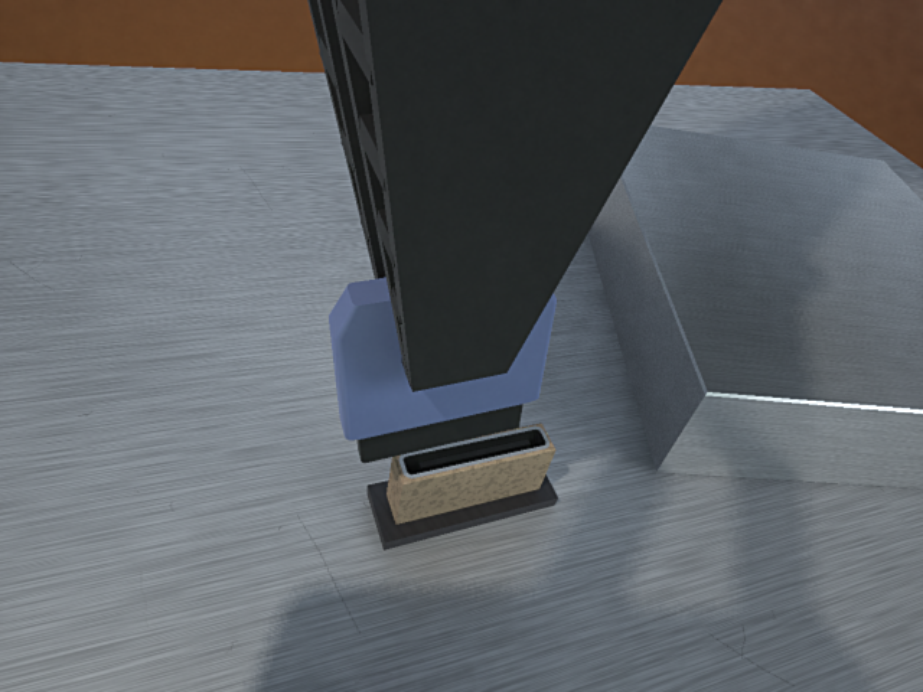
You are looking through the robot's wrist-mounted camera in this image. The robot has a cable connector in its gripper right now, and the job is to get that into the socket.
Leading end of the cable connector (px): (440, 437)
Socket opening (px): (477, 450)
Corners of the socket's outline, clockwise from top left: (401, 457), (538, 428), (547, 444), (408, 475)
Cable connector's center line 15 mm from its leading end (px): (443, 386)
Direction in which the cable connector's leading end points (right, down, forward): [-0.07, 0.75, 0.66]
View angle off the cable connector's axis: 40°
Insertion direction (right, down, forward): [-0.18, 0.71, 0.68]
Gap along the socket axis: 11.9 mm
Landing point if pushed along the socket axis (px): (433, 470)
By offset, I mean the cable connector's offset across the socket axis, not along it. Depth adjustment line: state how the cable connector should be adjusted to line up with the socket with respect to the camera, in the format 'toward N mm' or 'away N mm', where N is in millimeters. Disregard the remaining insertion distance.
away 8.1 mm
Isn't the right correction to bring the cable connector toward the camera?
No
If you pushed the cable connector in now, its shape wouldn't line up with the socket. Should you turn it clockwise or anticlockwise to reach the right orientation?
Turn it anticlockwise.
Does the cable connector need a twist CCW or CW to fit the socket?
It needs a 2° twist CCW.
